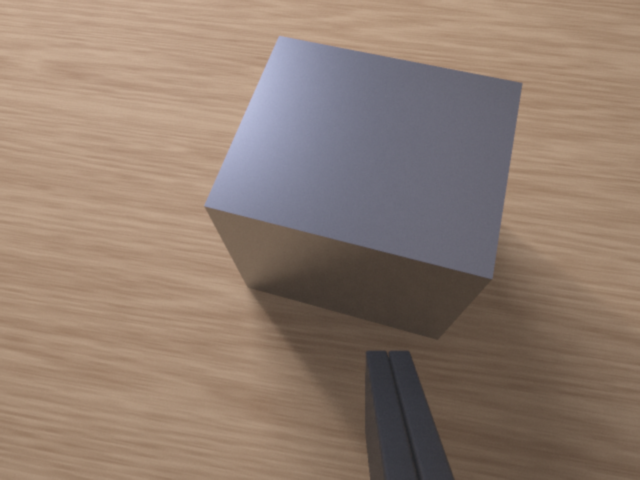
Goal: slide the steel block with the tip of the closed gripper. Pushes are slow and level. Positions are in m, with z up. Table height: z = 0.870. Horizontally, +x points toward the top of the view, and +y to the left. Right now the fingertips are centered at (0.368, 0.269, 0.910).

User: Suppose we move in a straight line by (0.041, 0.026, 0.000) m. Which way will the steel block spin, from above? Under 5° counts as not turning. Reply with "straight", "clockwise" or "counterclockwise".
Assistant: clockwise

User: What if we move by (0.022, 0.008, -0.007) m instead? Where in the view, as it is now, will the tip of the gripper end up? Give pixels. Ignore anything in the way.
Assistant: (345, 293)

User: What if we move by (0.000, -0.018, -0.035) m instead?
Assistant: (441, 405)

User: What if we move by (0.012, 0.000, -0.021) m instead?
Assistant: (375, 349)

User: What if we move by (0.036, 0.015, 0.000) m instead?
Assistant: (312, 224)

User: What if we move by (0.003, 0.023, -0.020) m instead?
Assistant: (281, 387)

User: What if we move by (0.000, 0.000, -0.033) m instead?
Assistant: (374, 404)

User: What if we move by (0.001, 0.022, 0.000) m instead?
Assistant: (273, 382)
